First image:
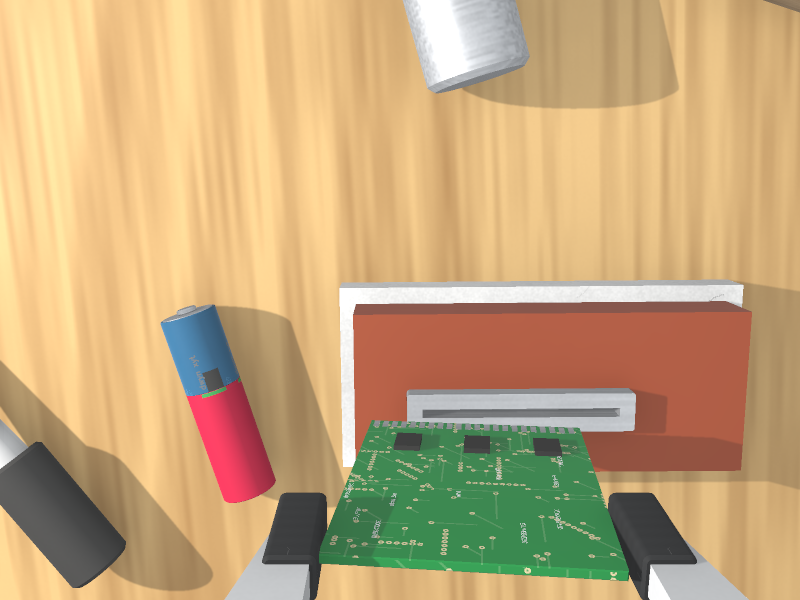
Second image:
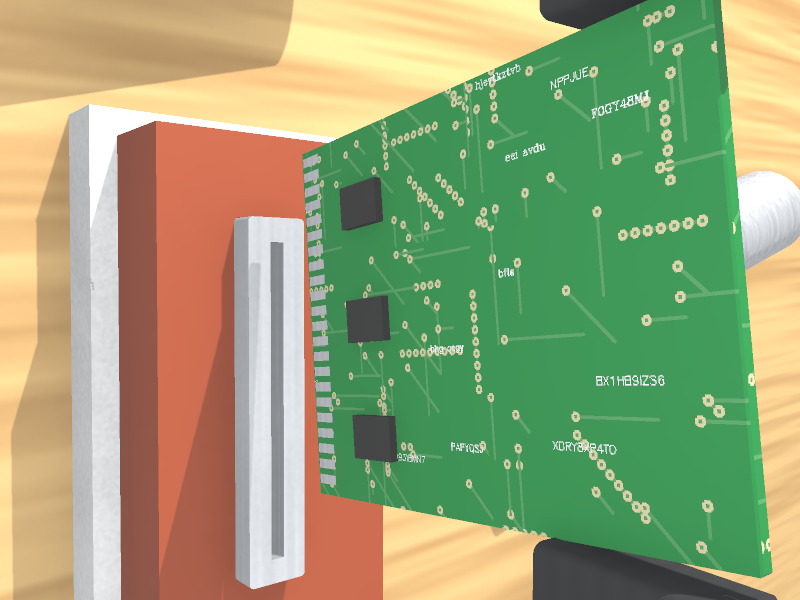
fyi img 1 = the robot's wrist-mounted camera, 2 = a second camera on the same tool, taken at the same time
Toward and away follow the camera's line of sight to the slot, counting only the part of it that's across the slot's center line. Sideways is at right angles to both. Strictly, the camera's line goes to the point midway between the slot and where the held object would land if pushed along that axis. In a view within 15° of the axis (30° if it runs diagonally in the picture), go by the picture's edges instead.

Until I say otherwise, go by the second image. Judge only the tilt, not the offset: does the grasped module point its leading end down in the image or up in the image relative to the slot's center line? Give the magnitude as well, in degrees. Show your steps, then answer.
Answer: Leading end at [315, 321]
50 mm back along its center line: [631, 282]
If it were straight, that would be at [640, 346]
The difference has a component of 60.9 px up in the image
At about 11.67 px/mm, that's 60.9 / 11.67 = 5.2 mm
Its tail end leans asin(5.2 / 50) = 6° that way, so its leading end points down in the image
Answer: down, 6°
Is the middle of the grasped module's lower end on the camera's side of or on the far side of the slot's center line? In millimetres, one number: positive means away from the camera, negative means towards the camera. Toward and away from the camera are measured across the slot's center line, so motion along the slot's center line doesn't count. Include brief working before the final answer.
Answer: The second image: leading end at [315, 321], slot at [277, 401]
The first image: leading end at [474, 427], slot at [521, 413]
Let g be the gap along the axis, d the offset away from the second image's camera, and s the offset downward in the second image
s ≈ -11.7 mm
In the second image it looks 2.3 mm out along the axis: 0.53 g + 0.85 d + 0.08 s = 2.3
In the first image it looks -1.8 mm out along the axis: 0.34 g - 0.74 d + 0.58 s = -1.8
Solving: g = 9.7 mm, d = -2.3 mm
Answer: -2.3
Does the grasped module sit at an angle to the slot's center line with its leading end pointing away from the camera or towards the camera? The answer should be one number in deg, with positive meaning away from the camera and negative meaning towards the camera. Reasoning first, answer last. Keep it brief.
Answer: If it were straight, the grasped module would be seen about 34° from end-on
It's seen about 32° from end-on
Its tail end leans 34 - 32 = 2° towards the camera, so its leading end points away from the camera
Answer: +2
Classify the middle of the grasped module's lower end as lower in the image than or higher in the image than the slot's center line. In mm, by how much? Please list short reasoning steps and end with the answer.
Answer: Leading end at [315, 321], slot at [277, 401]
Gap along the axis ≈ 9.9 mm
Pushed straight in, it lands at [277, 318]
Its miss has a component of 81.7 px up in the image
Scale that way ≈ 6.96 px/mm
Offset = 81.7 / 6.96 = 11.7 mm
Answer: higher, 11.7 mm
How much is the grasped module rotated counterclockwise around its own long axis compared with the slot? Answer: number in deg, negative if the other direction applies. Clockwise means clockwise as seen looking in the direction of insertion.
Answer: 0
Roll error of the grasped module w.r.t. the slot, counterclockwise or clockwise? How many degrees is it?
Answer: 0°
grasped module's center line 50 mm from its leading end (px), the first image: [470, 536]
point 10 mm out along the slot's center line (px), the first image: [528, 427]
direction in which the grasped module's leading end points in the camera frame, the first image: [0.11, -0.19, 0.98]
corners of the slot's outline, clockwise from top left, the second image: [270, 241], [283, 242], [284, 556], [271, 560]
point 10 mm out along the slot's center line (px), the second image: [315, 410]
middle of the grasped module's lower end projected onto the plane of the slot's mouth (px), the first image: [469, 413]
